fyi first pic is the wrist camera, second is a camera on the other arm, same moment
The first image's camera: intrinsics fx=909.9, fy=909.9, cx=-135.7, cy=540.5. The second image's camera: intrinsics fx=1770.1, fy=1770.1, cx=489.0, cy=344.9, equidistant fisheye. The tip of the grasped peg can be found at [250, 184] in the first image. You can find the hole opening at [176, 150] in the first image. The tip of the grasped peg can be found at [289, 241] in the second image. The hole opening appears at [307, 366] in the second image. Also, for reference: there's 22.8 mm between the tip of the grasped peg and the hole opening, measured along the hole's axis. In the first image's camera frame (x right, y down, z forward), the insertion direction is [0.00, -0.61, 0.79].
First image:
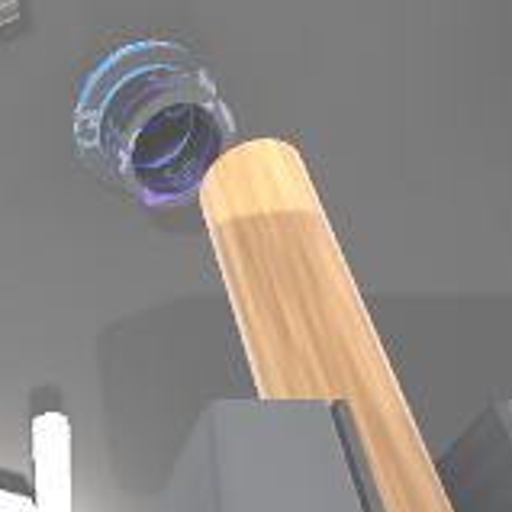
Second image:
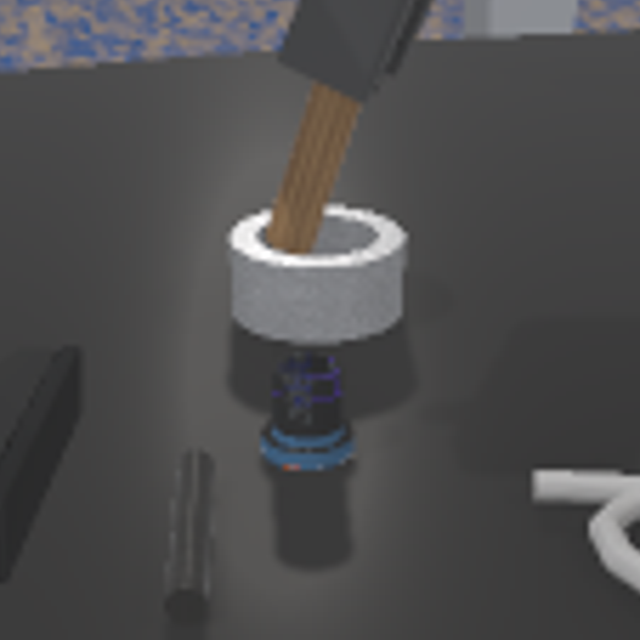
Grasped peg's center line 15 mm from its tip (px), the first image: [291, 296]
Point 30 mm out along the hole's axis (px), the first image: [273, 245]
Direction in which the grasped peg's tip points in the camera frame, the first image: [0.02, -0.82, 0.57]
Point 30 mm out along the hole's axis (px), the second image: [306, 202]
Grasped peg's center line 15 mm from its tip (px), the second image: [314, 164]
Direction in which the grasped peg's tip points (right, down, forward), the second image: [-0.32, 0.82, 0.47]
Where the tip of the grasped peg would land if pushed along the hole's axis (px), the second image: [290, 364]
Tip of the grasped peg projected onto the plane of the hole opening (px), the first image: [179, 121]

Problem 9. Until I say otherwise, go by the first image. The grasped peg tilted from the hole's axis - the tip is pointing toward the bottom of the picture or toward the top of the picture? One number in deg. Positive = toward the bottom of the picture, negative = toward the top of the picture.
-18

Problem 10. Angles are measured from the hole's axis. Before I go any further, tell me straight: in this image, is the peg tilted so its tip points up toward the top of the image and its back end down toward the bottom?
Yes

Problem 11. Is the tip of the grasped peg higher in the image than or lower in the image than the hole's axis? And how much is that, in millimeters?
2.9 mm higher

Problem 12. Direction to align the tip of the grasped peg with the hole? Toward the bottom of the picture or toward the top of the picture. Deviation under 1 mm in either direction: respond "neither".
Down

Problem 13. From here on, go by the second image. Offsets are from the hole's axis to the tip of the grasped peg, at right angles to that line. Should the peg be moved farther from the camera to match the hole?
No
